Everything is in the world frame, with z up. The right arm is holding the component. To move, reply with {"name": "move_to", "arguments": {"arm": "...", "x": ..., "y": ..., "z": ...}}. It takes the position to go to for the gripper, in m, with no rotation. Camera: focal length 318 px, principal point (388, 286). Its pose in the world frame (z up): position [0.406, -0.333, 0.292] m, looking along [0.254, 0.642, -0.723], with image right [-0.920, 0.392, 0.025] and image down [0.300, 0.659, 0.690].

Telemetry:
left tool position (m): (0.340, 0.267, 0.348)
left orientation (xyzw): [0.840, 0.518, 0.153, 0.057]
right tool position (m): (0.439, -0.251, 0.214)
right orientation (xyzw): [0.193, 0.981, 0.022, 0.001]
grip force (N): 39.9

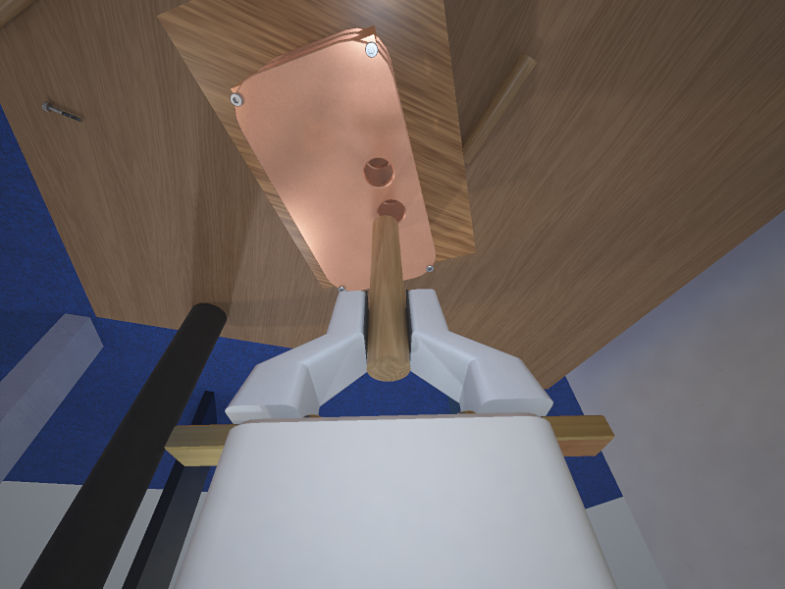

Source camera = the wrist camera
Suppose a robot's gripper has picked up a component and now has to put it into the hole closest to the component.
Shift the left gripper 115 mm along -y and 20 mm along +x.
{"name": "move_to", "arguments": {"arm": "left", "x": 0.360, "y": 0.152, "z": 0.348}}
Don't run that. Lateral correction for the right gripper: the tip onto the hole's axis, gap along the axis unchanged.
{"name": "move_to", "arguments": {"arm": "right", "x": 0.434, "y": -0.254, "z": 0.214}}
